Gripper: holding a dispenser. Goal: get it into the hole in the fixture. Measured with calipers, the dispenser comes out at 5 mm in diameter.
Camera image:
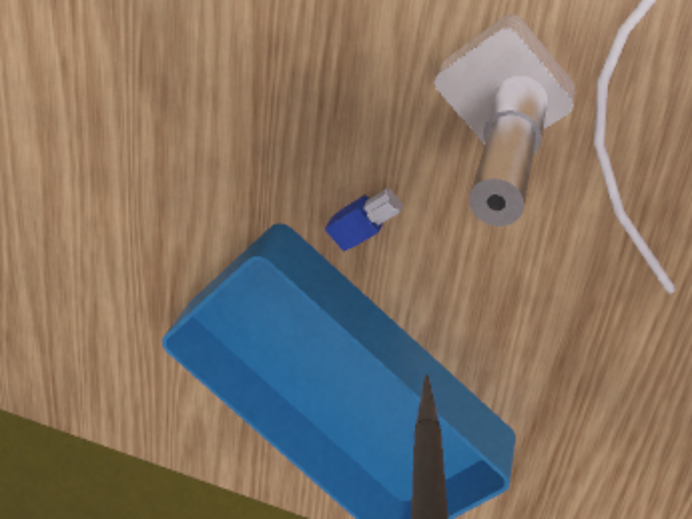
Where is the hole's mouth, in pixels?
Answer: [496, 202]
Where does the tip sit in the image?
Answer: [426, 376]
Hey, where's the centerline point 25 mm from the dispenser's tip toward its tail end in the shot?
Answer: [427, 403]
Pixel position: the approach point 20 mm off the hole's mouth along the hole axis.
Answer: [487, 238]
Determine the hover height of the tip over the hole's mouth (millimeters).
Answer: 71.6
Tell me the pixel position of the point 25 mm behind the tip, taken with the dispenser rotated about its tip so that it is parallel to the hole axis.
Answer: [402, 462]
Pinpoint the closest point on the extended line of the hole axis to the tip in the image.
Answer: [458, 362]
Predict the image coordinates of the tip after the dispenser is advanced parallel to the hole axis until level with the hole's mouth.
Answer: [472, 216]
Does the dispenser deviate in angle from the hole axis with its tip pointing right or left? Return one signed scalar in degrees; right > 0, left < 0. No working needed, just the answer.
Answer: -4.5
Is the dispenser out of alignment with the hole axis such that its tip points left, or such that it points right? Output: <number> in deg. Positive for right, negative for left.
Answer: -4.5
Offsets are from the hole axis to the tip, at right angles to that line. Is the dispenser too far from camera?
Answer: Yes
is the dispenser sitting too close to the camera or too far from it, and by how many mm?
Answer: too far from the camera, 7.7 mm
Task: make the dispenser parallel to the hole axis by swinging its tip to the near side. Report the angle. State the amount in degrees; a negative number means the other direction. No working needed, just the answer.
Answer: 34.5
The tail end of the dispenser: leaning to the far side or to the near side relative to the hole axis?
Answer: Near side
